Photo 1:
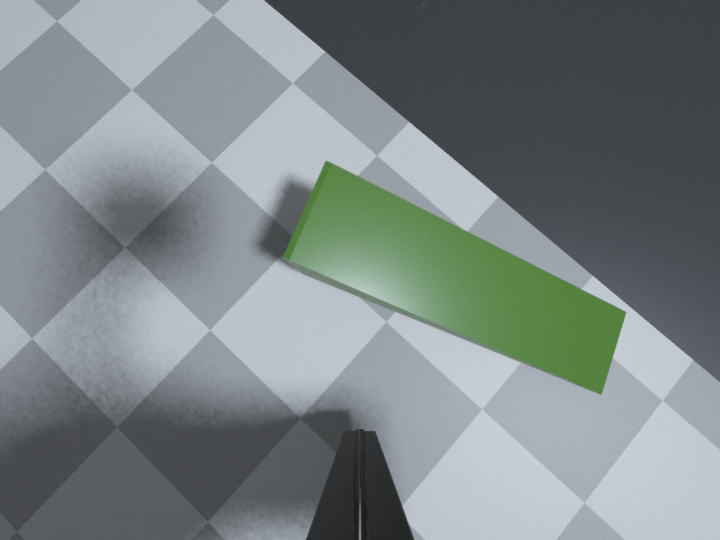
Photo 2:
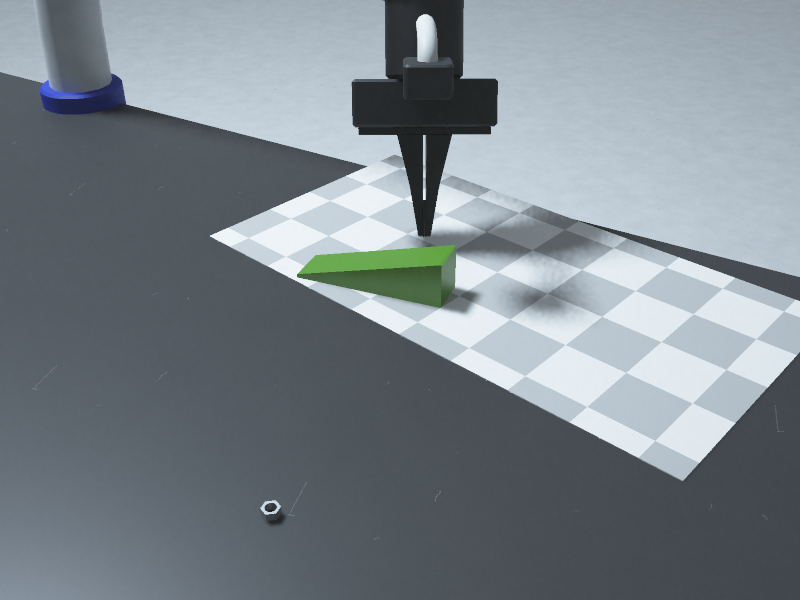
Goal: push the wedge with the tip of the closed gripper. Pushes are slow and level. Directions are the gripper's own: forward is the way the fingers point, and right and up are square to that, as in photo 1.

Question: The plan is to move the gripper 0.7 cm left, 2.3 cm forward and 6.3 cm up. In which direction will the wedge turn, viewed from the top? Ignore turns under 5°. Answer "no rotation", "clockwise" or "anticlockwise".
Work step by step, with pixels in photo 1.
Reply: The push goes from (359, 447) to (338, 245).
In photo 1, it goes mostly up.
The center of mass is at (425, 272).
The push's line passes left of the center of mass.
Pushing up, left of the center of mass, turns it clockwise.
Answer: clockwise

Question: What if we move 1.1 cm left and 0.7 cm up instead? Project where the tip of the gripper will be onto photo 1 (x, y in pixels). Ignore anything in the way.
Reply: (326, 428)

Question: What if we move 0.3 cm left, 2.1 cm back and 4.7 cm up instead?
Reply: (349, 338)

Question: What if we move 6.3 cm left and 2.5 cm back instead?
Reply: (117, 513)

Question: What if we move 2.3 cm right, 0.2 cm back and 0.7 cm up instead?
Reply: (433, 433)
